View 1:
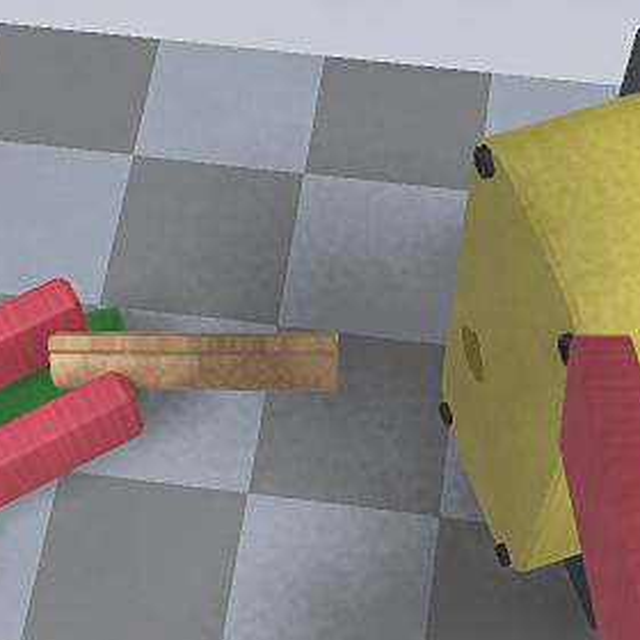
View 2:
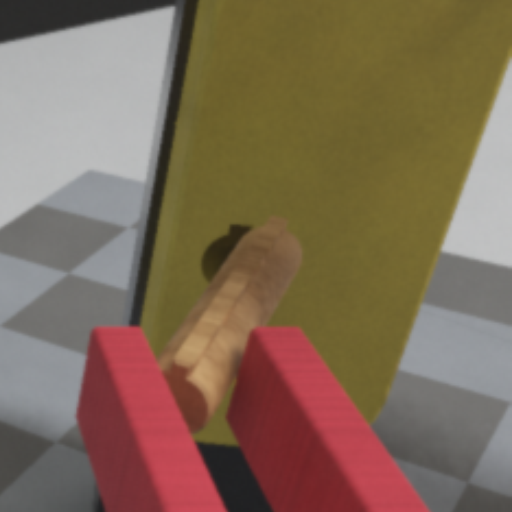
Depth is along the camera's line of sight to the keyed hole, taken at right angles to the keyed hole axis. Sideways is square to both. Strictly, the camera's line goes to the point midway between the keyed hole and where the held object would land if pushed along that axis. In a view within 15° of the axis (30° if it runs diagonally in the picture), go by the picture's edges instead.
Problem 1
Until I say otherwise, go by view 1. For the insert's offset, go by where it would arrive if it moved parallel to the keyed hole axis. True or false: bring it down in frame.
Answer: True
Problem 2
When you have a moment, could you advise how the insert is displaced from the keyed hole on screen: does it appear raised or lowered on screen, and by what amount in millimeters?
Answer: Raised, 4.9 mm
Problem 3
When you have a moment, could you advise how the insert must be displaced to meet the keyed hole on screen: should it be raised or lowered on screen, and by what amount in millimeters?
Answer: Lowered, 4.9 mm
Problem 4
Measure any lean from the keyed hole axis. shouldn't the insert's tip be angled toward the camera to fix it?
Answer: no
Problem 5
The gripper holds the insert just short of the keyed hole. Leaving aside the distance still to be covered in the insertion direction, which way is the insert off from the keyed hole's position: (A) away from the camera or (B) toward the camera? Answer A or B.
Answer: B
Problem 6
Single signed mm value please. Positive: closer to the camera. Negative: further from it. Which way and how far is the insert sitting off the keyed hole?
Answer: 11.1
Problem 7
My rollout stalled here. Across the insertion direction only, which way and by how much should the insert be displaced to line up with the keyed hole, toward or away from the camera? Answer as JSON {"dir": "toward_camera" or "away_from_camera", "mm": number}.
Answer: {"dir": "away_from_camera", "mm": 11.1}
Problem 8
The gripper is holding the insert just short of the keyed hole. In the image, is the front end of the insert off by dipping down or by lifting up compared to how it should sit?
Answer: down
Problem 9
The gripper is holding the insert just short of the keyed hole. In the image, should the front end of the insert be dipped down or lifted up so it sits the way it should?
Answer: up
